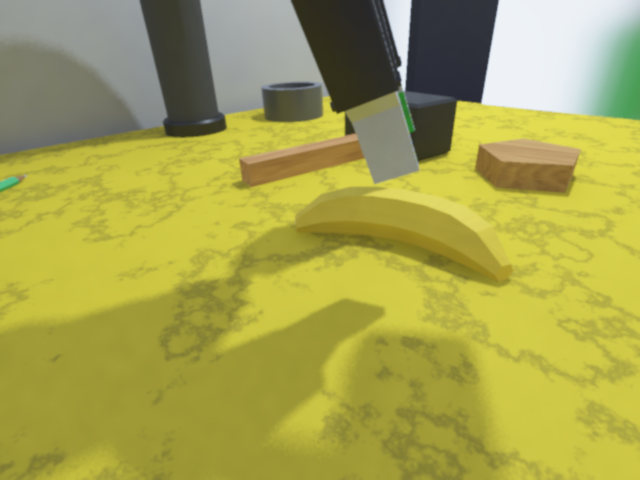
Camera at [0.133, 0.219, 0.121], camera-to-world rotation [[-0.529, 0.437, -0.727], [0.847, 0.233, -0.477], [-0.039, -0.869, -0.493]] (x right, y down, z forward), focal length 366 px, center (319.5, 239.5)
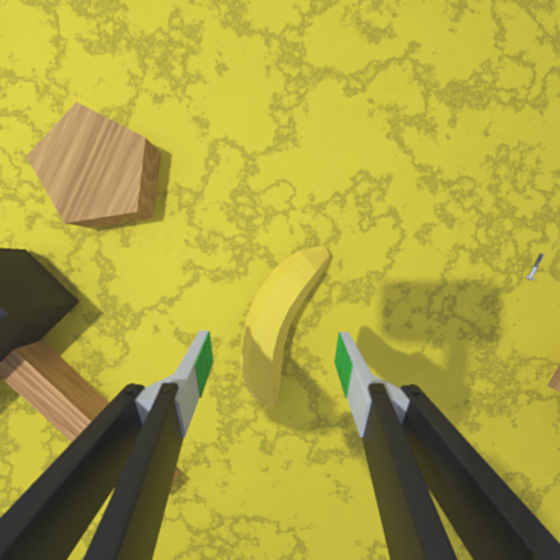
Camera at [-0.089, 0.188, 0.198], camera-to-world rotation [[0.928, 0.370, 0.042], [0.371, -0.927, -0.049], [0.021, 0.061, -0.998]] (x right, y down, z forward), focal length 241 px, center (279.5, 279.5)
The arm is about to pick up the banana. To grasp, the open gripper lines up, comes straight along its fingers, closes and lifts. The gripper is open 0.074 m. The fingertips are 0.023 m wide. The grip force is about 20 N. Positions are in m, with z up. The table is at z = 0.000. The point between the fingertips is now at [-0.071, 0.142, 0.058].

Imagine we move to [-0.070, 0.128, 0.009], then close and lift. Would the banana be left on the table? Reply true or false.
false

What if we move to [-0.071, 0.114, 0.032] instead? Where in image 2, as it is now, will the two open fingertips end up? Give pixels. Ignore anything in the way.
[207, 370] and [311, 371]

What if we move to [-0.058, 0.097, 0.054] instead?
[207, 419] and [326, 419]

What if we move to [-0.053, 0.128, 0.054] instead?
[233, 376] and [353, 376]

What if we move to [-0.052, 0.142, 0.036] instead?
[246, 346] and [353, 346]

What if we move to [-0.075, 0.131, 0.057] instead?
[199, 360] and [322, 360]

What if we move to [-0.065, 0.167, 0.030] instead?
[243, 304] and [347, 305]

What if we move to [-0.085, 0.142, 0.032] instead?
[203, 327] and [309, 328]

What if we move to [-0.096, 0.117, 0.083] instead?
[131, 393] and [282, 393]
